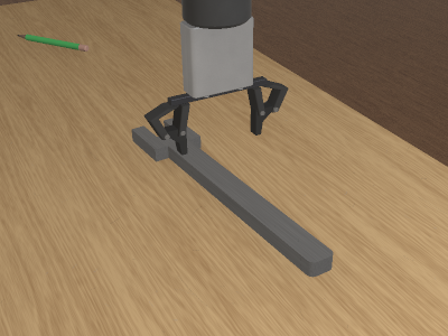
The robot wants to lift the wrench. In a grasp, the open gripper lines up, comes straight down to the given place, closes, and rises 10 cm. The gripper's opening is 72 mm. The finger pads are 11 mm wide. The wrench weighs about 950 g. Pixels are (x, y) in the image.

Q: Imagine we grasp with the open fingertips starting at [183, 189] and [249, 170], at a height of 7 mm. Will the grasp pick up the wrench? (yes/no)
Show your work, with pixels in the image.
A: Way in: clear.
The fingers overlap it by 7 mm from their tips.
Width at the pads: 24 mm
Once gripped, the pads press on it head-on.
Weight: about 950 g
Center of mass: [217, 179], 0 mm horizontally from the middle of where it's gripped
The pads can hold that.
Answer: yes
